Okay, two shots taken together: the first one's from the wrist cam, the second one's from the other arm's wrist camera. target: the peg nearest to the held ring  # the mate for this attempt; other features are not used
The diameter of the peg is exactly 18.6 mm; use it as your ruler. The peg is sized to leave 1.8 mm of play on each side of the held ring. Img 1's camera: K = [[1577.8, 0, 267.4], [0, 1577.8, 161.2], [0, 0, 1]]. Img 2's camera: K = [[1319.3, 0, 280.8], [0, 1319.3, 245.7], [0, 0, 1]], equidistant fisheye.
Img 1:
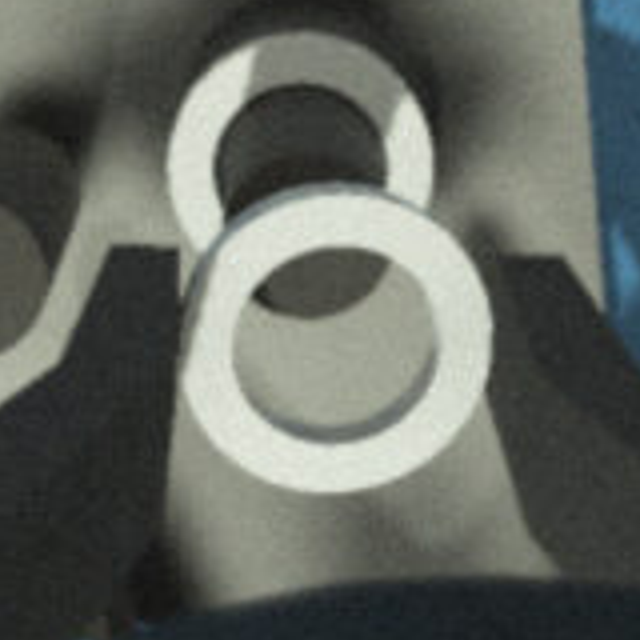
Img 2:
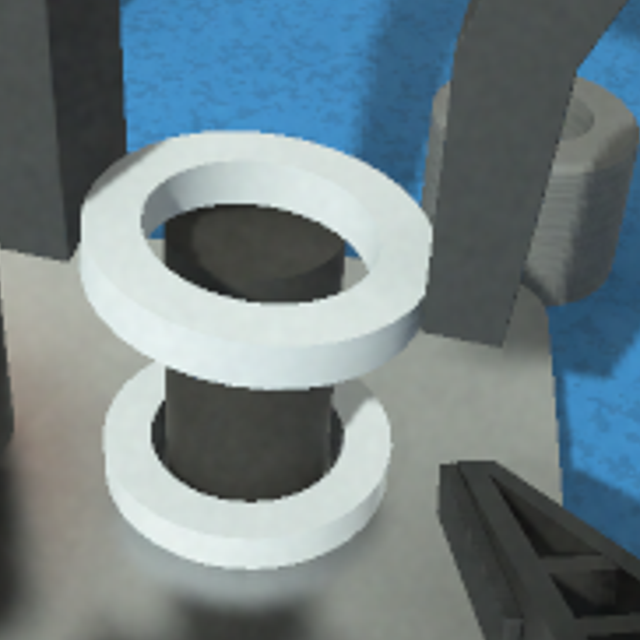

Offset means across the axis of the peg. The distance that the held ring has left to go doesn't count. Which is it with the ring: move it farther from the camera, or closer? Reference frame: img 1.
Move it closer to the camera, 10 mm.

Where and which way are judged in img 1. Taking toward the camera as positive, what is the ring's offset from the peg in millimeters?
-10 mm

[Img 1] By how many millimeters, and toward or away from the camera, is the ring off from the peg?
10 mm away from the camera.

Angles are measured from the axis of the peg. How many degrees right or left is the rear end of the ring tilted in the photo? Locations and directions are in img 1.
5° right.

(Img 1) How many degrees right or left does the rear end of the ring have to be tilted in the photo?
5° left.

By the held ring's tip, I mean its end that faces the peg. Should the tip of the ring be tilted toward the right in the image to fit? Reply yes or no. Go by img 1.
yes

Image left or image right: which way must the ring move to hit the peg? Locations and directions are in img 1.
Image left
